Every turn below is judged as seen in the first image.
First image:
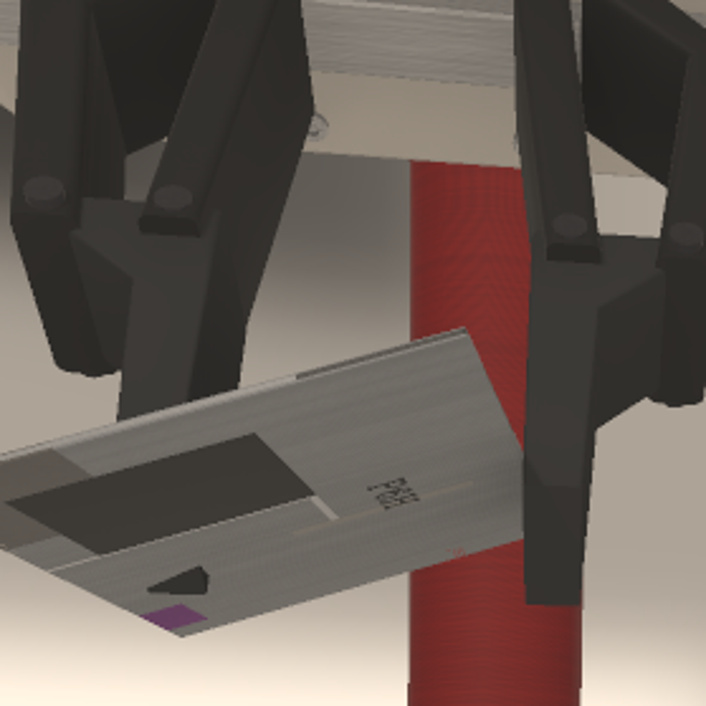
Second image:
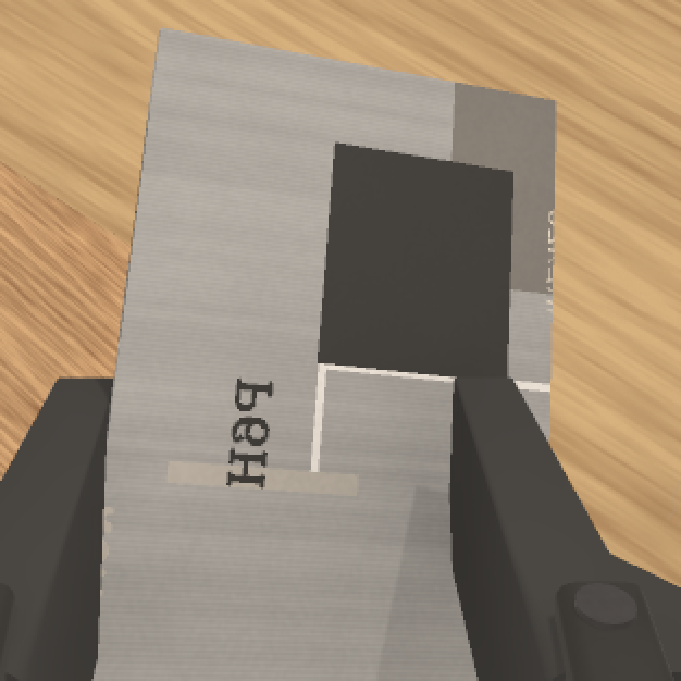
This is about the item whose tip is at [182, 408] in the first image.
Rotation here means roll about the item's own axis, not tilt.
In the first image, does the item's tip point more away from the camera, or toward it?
Toward
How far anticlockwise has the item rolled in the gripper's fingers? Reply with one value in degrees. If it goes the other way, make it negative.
17.8
